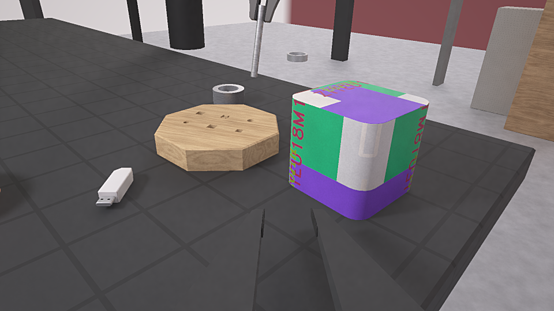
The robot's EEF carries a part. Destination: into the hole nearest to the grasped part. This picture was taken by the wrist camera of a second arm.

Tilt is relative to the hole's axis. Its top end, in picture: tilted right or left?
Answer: right

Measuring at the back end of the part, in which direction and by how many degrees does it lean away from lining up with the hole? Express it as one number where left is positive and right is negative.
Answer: -7°

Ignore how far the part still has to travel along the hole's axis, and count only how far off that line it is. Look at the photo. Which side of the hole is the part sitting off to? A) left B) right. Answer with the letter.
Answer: B

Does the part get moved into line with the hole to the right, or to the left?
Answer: left

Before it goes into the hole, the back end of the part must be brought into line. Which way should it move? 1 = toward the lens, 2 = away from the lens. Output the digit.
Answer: 1

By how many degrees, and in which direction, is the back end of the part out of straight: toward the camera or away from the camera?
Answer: 5°, away from the camera

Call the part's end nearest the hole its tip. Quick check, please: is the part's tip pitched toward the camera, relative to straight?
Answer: Yes
